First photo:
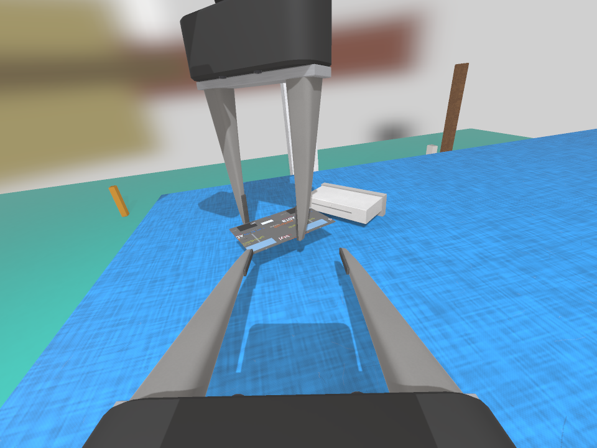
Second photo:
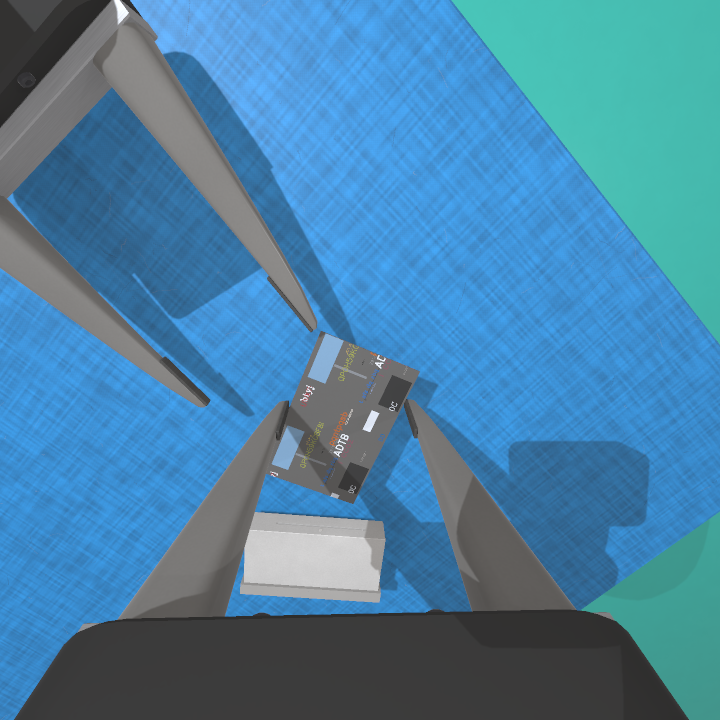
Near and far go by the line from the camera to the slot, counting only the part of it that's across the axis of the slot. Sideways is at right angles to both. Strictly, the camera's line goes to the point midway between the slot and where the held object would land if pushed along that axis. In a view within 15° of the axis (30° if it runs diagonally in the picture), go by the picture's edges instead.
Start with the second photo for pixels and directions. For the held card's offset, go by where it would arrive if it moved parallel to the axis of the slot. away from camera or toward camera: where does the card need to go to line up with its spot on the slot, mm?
away from camera, 11.0 mm

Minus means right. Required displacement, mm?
-9.0 mm

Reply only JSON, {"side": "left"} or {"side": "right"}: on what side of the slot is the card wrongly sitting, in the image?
{"side": "left"}

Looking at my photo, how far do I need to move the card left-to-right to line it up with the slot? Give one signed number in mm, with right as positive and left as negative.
+9.0 mm

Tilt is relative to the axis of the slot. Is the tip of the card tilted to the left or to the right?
The tip is tilted to the left.
